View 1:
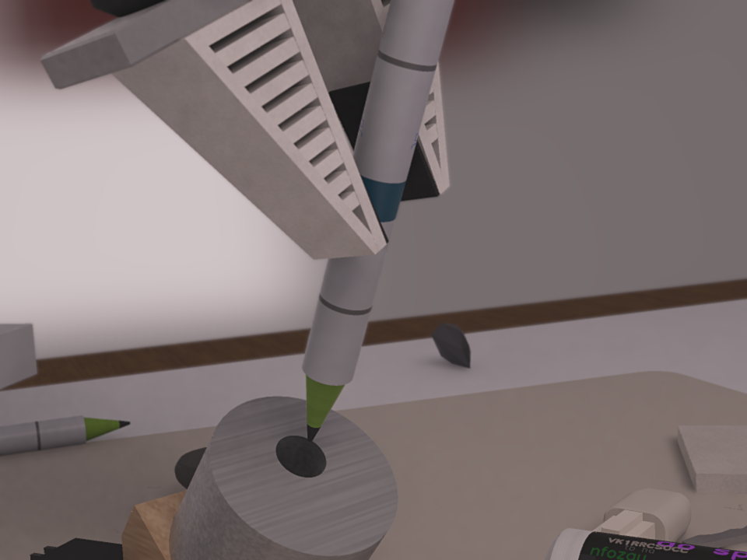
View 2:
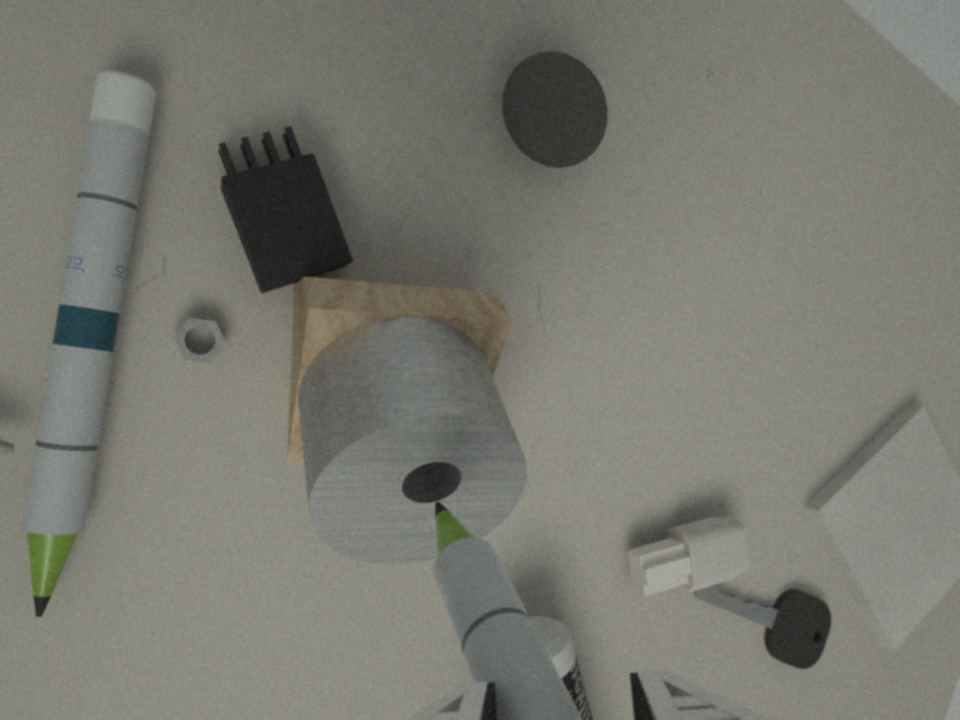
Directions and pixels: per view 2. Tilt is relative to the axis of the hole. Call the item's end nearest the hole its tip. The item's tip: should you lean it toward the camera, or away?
toward
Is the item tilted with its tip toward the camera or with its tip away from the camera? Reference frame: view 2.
It's tilted 14° with its tip away from the camera.
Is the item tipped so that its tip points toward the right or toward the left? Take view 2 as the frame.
Its tip points toward the left.
